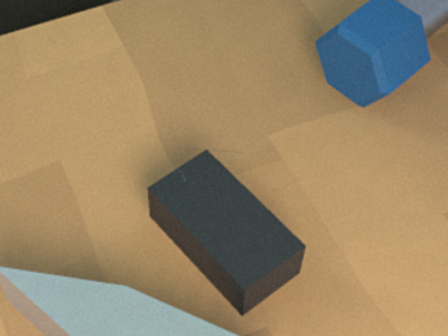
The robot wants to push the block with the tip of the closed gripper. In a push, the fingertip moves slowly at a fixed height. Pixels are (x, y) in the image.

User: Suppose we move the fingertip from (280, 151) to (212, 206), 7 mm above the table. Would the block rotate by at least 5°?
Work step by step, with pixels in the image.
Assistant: In the image, it goes mostly left.
The center of mass is at (223, 230). Projected to the push's height, it's at (223, 235).
The push's line passes above the center of mass.
Pushing left, above the center of mass, turns it counterclockwise.
Answer: Yes
